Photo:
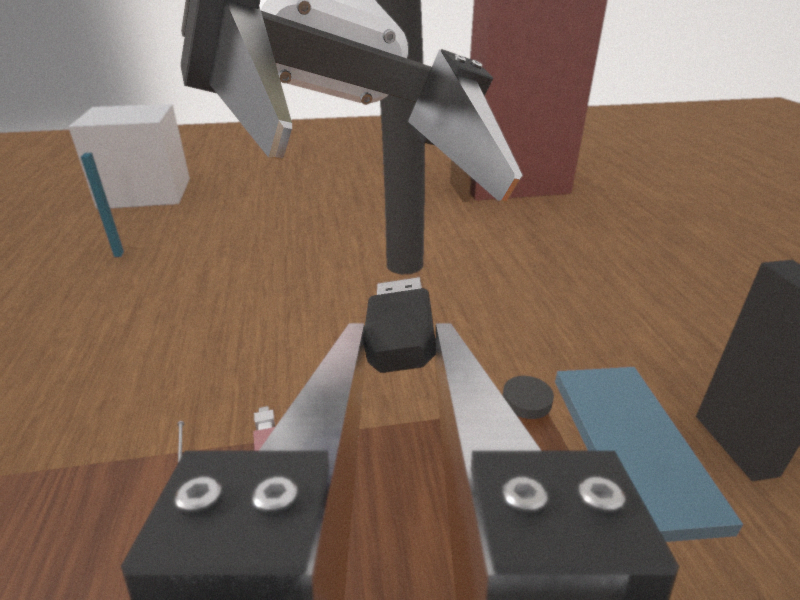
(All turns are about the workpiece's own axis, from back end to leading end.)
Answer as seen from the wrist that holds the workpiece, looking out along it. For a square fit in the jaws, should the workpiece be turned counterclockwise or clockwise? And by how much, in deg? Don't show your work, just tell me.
Clockwise, 9 degrees
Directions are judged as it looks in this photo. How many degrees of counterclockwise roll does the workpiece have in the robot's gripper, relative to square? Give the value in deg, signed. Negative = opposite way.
9
